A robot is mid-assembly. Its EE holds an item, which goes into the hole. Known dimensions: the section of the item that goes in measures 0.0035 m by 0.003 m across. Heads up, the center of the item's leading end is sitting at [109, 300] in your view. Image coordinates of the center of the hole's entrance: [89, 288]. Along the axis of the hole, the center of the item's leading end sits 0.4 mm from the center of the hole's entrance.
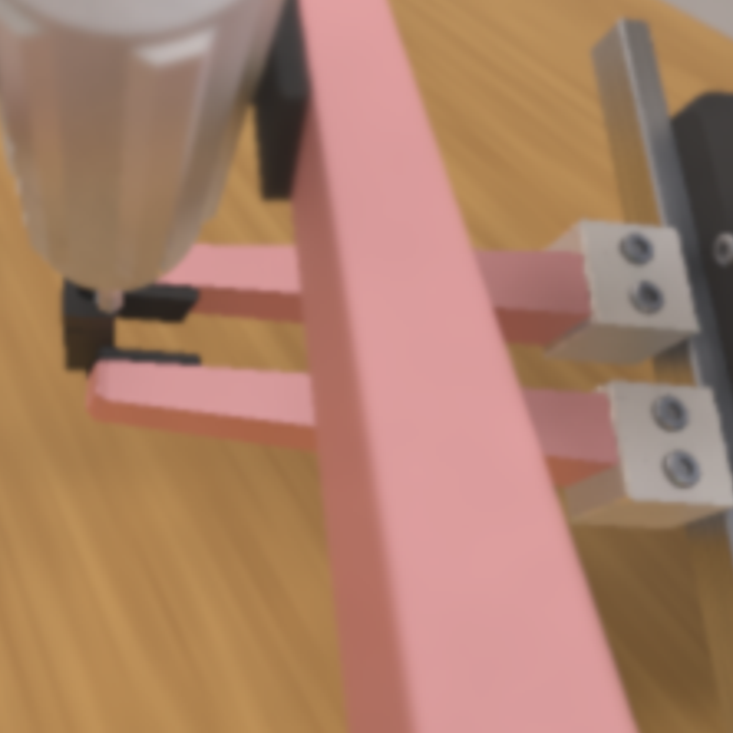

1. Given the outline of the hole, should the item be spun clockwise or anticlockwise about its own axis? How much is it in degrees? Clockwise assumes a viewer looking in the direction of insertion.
Unclear from this view: somewhere between 29° clockwise and 2° anticlockwise. A closer look or another angle would help.
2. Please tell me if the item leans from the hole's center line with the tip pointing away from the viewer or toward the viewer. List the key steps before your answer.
Tip at [109, 300]
50 mm back along its center line: [114, 186]
If it were straight, that would be at [113, 121]
The difference has a component of 62.8 px toward the viewer
At about 9.17 px/mm, that's 62.8 / 9.17 = 6.8 mm
Its rear end leans asin(6.8 / 50) = 8° that way, so its tip points away from the viewer
=> away
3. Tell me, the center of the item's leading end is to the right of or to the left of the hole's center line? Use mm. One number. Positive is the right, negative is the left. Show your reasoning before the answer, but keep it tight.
Tip at [109, 300], hole at [89, 288]
Gap along the axis ≈ 0.4 mm
Pushed straight in, it lands at [109, 301]
Its miss has a component of 19.9 px to the right
Scale that way ≈ 7.46 px/mm
Offset = 19.9 / 7.46 = 2.7 mm
=> +2.7
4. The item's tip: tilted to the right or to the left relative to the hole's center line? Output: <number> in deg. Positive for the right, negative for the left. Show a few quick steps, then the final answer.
Tip at [109, 300]
50 mm back along its center line: [114, 186]
If it were straight, that would be at [113, 121]
The difference has a component of 0.2 px to the right
At about 10.29 px/mm, that's 0.2 / 10.29 = 0.0 mm
Its rear end leans asin(0.0 / 50) = 0° that way
=> 0
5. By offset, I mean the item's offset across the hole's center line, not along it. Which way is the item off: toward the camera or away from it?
Toward the camera, 1.9 mm.
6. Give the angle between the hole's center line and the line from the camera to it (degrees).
21°
